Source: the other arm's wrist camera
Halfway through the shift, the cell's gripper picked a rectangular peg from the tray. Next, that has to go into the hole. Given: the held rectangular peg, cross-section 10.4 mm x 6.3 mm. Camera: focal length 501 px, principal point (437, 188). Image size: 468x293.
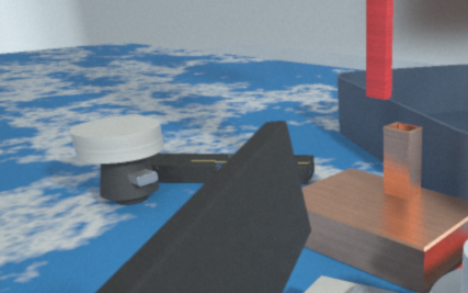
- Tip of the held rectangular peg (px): (378, 96)
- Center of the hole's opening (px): (402, 126)
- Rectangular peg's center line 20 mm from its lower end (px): (379, 53)
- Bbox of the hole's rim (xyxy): [387, 122, 417, 130]
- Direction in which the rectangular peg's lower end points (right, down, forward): [-0.06, 0.90, 0.43]
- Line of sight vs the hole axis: 74°
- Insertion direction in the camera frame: [-0.03, 0.92, 0.38]
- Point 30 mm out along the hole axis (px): (403, 61)
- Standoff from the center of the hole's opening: 12.5 mm
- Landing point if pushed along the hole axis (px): (379, 122)

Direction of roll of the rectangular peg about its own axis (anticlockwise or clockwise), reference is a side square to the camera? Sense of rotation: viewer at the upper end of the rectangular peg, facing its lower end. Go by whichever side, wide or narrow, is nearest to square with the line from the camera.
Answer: Clockwise

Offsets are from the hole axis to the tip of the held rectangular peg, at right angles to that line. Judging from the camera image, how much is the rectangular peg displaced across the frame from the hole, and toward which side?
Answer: 11.3 mm toward the left

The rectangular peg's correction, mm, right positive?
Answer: 11.3 mm

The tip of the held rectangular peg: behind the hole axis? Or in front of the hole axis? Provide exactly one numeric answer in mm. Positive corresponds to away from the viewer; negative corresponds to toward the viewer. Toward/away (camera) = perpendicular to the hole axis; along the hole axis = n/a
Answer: +8.1

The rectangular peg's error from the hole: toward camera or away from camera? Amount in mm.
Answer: Away from camera, 8.1 mm.
